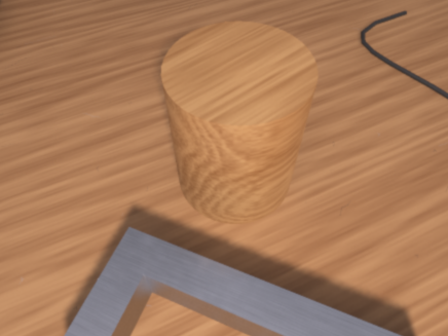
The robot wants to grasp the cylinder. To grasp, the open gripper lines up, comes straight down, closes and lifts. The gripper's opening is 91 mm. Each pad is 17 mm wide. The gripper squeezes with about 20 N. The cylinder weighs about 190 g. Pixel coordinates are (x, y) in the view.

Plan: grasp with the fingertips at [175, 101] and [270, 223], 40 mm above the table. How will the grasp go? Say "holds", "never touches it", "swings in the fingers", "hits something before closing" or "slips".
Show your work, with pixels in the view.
Way in: clear.
The fingers overlap it by 45 mm from their tips.
Width at the pads: 65 mm
Once gripped, the pads press on it about 15° from head-on.
Weight: about 190 g
Center of mass: [236, 129], 16 mm horizontally from the middle of where it's gripped
The pads can hold that.
Answer: holds
